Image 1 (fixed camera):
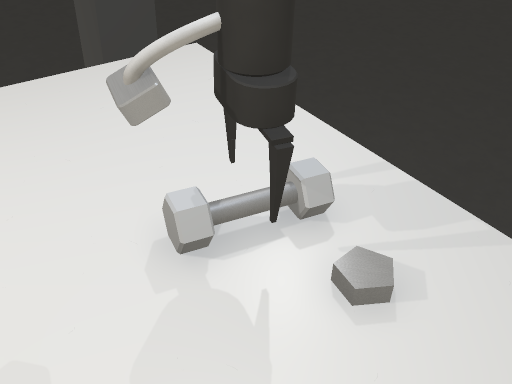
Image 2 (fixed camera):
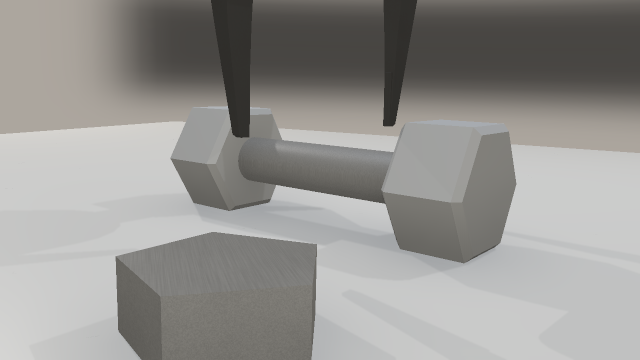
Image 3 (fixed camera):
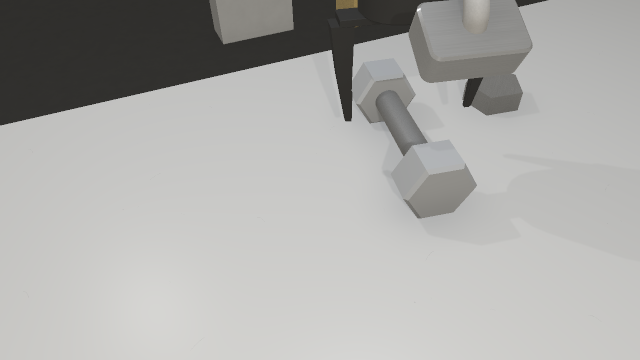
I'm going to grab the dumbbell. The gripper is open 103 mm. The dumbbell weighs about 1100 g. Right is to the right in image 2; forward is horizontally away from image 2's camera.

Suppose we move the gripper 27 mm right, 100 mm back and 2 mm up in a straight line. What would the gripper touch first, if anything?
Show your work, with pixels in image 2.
Path of the gripper's tip: (325, 130) to (412, 151)
Height above the table: 46 mm to 49 mm
After 58 mm, a finger hits the dumbbell at (436, 132).
Answer: The dumbbell
